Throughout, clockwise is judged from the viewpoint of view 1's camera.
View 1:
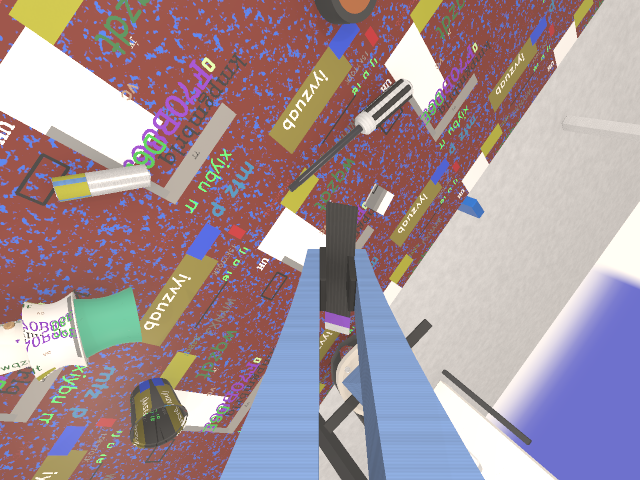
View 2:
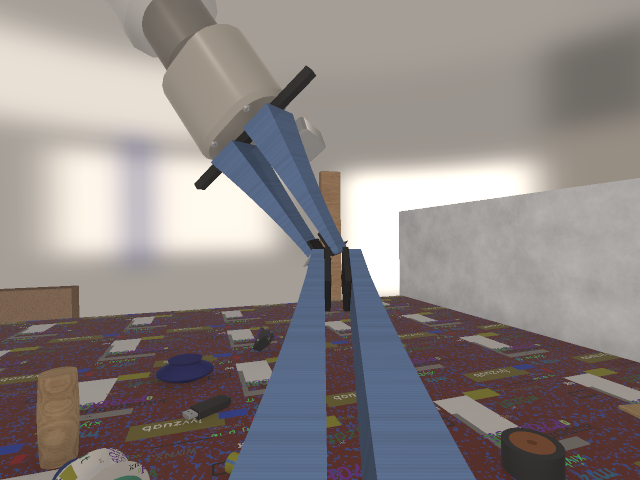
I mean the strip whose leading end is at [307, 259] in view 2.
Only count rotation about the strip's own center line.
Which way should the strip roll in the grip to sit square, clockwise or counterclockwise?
counterclockwise
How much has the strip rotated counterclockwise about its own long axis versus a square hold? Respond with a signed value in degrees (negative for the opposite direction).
-20
